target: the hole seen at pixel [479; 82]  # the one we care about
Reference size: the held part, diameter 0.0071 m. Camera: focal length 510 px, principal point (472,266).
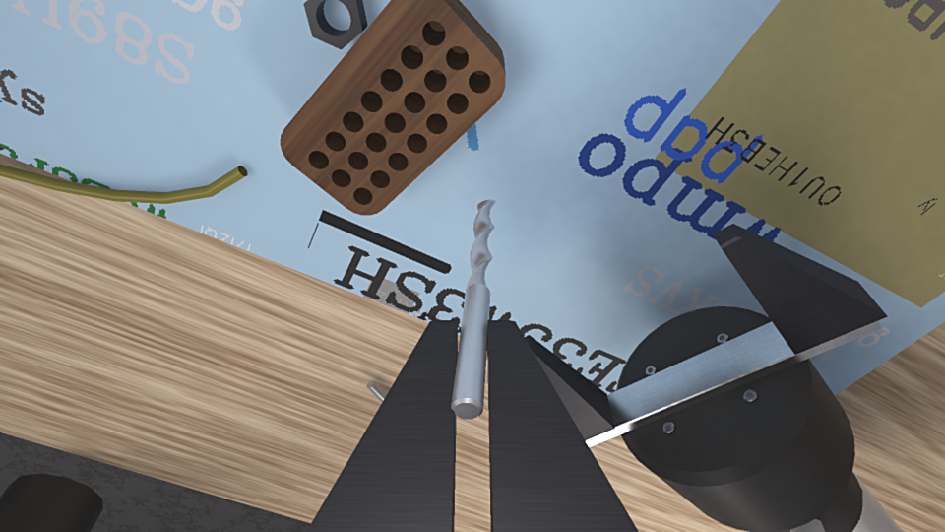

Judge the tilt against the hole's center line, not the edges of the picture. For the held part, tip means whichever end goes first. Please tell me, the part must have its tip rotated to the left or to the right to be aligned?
To the left.

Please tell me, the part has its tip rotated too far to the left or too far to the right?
Too far to the right.

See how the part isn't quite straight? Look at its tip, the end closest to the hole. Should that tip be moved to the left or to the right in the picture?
Left

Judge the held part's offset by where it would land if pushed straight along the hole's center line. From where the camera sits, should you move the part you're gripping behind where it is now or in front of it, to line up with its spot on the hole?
In front

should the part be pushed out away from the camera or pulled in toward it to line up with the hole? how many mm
pulled in toward the camera, 35.7 mm

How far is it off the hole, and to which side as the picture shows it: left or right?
4.2 mm to the right

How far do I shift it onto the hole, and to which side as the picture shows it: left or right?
4.2 mm to the left

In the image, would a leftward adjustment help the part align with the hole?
Yes
